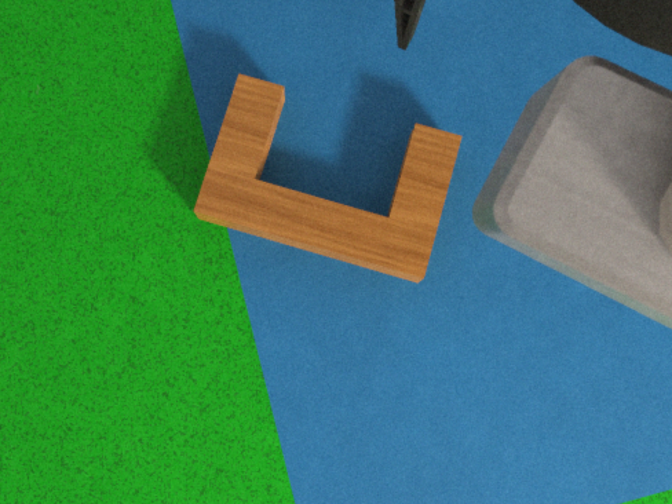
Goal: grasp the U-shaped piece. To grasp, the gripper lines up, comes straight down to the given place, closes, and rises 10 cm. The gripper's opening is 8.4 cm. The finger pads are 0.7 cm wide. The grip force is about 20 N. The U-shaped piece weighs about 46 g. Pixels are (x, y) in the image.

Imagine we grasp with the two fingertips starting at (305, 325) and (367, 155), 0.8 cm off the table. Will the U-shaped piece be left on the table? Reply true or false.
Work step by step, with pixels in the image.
Way in: clear.
The fingers overlap it by 0.9 cm from their tips.
Width at the pads: 2.1 cm
Once gripped, the pads press on it head-on.
Weight: about 46 g
Center of mass: (323, 192), 2.0 cm horizontally from the middle of where it's gripped
The pads can hold that.
Answer: false
